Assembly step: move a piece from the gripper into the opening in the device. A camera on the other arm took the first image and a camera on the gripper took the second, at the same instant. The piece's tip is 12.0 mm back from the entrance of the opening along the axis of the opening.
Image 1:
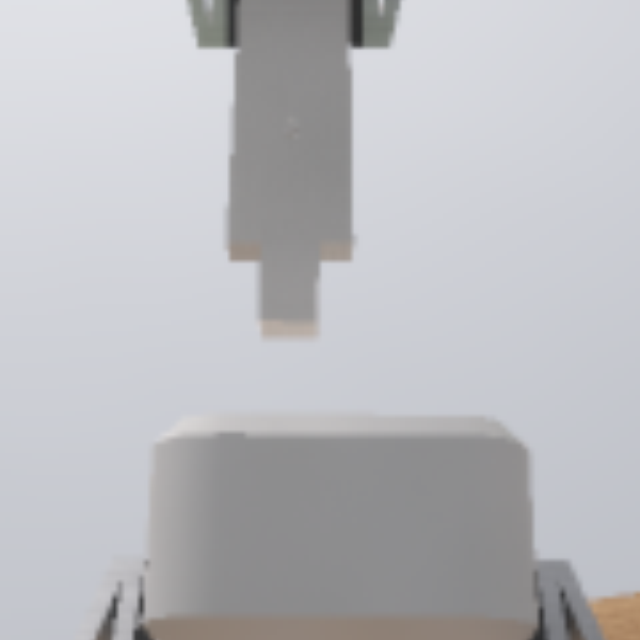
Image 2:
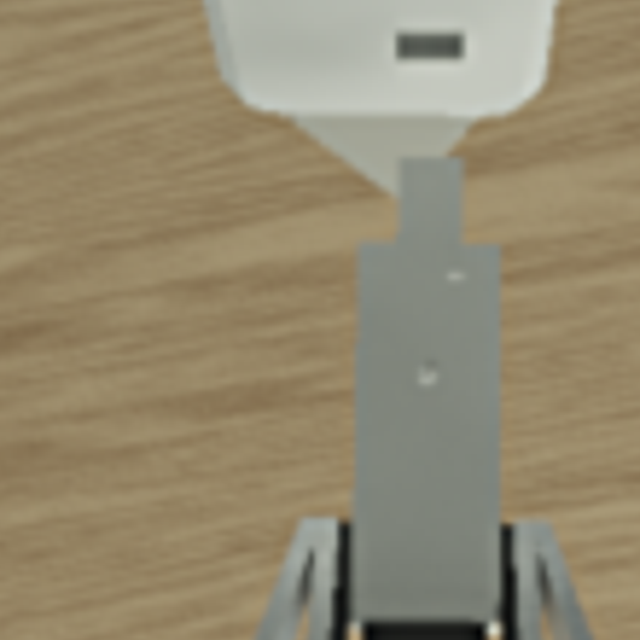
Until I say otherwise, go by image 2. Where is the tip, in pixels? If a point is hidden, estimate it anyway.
x=430, y=169
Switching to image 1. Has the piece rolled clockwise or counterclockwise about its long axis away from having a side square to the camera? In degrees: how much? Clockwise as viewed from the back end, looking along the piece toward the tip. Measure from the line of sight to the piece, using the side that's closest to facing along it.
Hard to tell from this view: probably between 31.0° clockwise and 11.0° counterclockwise. I'd look again from closer, or from another side.
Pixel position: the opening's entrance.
x=289, y=457
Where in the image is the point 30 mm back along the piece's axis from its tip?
x=294, y=47
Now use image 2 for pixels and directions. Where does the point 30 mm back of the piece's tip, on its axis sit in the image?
x=426, y=520
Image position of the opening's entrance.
x=429, y=47
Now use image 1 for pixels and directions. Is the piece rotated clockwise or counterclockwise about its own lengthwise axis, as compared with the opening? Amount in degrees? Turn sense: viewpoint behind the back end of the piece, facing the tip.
Can't tell exactly from this view: somewhere between 9.0° clockwise and 33.0° counterclockwise. A closer look or another angle would help.
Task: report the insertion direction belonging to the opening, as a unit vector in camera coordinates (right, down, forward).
[-0.01, 0.88, -0.47]
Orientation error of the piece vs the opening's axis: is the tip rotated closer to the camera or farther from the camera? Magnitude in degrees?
0.0°
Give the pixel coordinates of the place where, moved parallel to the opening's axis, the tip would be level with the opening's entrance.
x=286, y=457
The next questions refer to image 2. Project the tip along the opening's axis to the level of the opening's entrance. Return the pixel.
x=432, y=47
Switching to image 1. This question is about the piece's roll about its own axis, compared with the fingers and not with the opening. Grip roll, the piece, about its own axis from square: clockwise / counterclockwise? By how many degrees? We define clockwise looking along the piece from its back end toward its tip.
Hard to tell from this view: somewhere between 8.0° clockwise and 34.0° counterclockwise. I'd look again from closer, or from another side.
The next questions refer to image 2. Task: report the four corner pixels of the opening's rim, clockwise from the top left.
x=394, y=31, x=465, y=32, x=463, y=62, x=395, y=61
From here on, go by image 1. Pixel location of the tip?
x=289, y=329
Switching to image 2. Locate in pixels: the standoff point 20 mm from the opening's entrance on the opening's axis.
x=427, y=256
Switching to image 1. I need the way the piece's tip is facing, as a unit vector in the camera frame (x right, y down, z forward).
[-0.01, 0.88, -0.47]
